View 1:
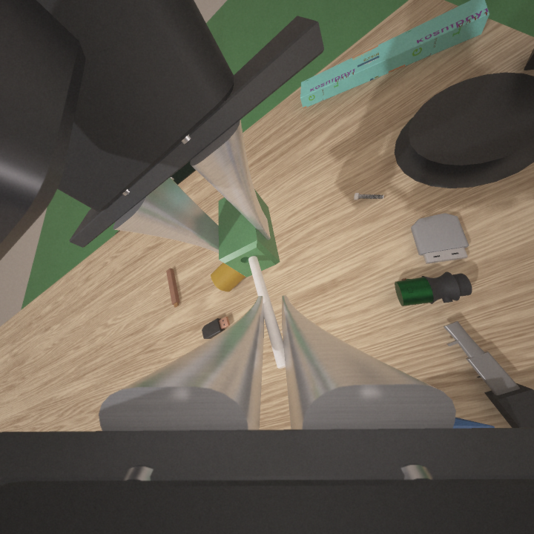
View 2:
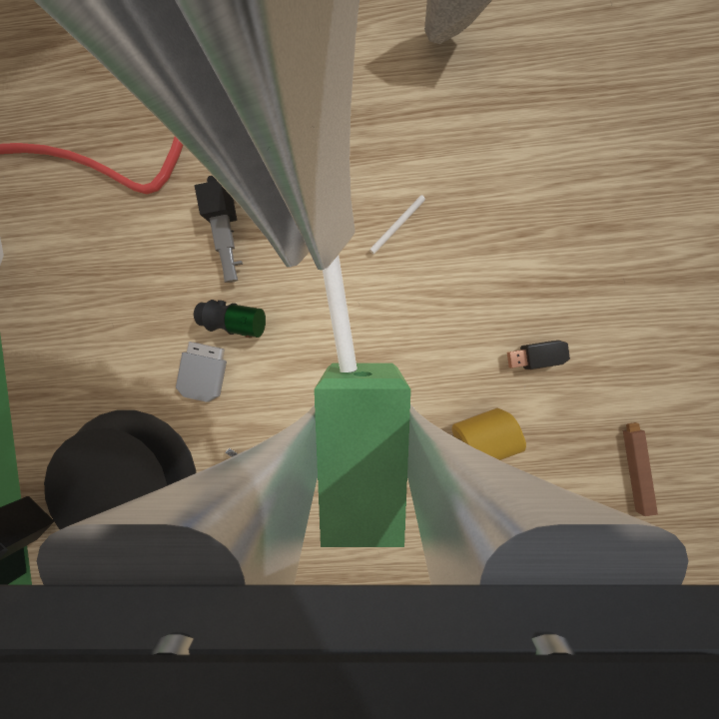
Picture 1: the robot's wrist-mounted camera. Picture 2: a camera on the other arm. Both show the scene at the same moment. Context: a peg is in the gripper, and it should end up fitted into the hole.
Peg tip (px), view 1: (252, 258)
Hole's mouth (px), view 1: (245, 260)
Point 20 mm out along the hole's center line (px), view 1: (248, 292)
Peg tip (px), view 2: (348, 371)
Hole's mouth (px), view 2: (362, 373)
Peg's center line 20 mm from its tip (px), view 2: (337, 302)
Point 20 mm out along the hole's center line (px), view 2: (362, 303)
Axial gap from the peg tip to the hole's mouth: 0.5 mm
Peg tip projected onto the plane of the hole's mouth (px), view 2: (348, 373)
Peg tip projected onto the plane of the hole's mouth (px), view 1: (252, 257)

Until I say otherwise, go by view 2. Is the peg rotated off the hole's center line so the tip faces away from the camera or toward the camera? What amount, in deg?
Away, 1°

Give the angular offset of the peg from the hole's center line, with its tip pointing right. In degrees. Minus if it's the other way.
9

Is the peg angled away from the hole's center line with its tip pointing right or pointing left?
Right

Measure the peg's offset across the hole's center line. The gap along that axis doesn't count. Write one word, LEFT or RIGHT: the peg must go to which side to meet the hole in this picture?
RIGHT

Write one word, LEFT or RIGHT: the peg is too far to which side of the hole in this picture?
LEFT

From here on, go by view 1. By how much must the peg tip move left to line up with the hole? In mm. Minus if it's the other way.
4.1
